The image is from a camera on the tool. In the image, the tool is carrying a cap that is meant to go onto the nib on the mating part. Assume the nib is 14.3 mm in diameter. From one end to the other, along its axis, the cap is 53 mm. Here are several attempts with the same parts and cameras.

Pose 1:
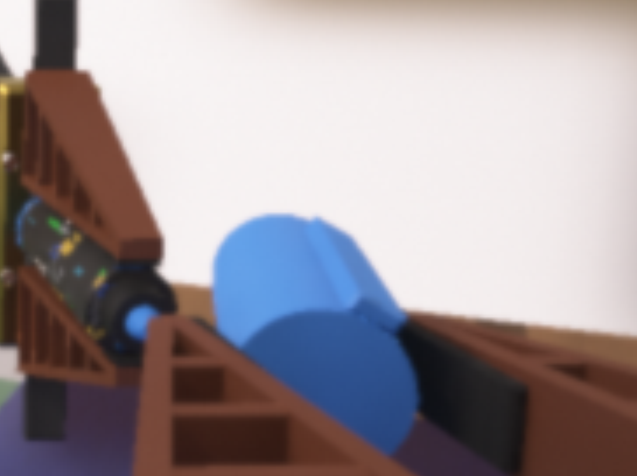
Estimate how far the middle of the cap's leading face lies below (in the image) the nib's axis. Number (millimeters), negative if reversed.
-28

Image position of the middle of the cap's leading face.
(278, 274)

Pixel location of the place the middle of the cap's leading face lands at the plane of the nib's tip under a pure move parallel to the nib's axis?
(160, 198)

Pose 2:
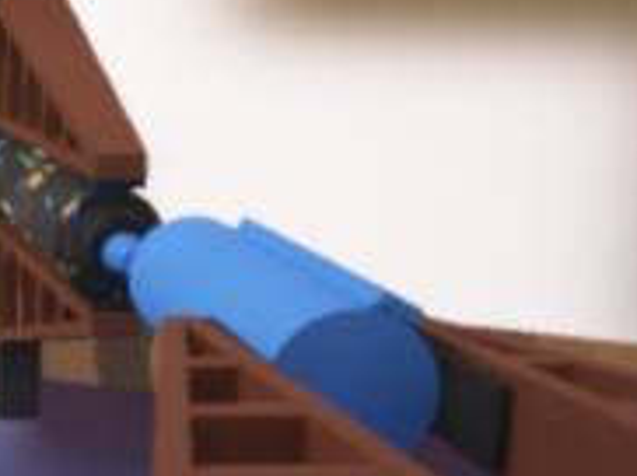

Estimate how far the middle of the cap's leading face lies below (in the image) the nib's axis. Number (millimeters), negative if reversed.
-2

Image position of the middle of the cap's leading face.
(191, 276)

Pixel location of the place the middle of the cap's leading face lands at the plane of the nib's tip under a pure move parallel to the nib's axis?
(155, 250)

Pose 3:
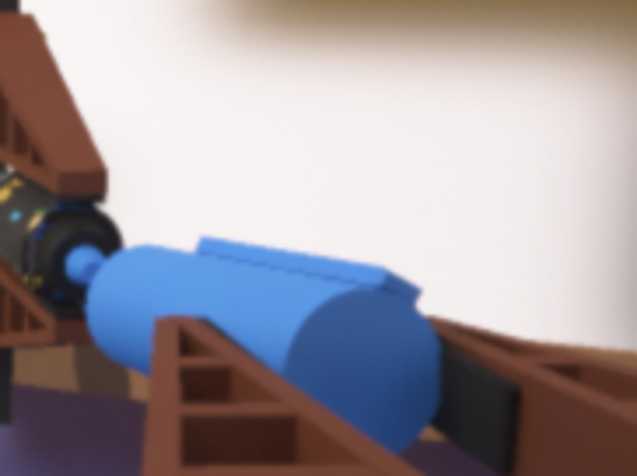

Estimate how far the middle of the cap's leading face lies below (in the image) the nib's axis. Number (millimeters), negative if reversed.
-2

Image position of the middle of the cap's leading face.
(145, 306)

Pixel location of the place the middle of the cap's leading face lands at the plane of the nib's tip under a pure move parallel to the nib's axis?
(94, 263)

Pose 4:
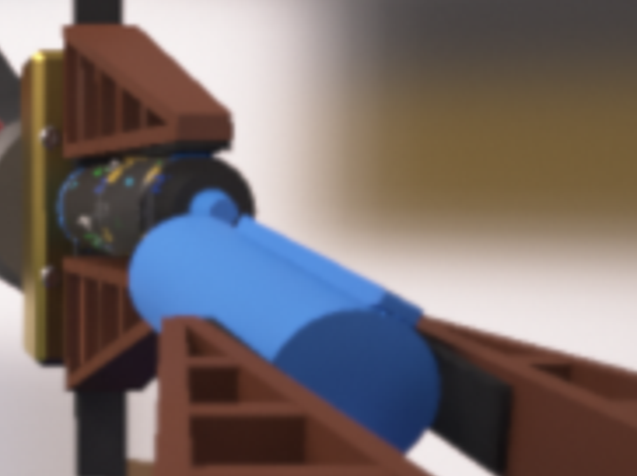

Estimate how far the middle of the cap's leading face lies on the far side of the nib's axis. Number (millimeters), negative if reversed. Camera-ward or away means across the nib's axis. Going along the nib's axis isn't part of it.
-5

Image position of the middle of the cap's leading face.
(191, 276)

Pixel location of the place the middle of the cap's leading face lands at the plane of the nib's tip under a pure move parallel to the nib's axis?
(181, 274)

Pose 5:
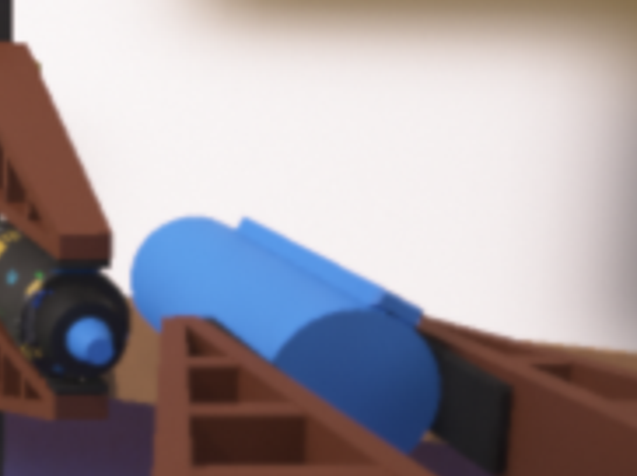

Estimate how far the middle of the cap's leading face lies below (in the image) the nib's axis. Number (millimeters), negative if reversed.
-14

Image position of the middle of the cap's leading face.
(191, 276)

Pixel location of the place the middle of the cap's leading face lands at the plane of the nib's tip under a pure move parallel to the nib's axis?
(174, 264)
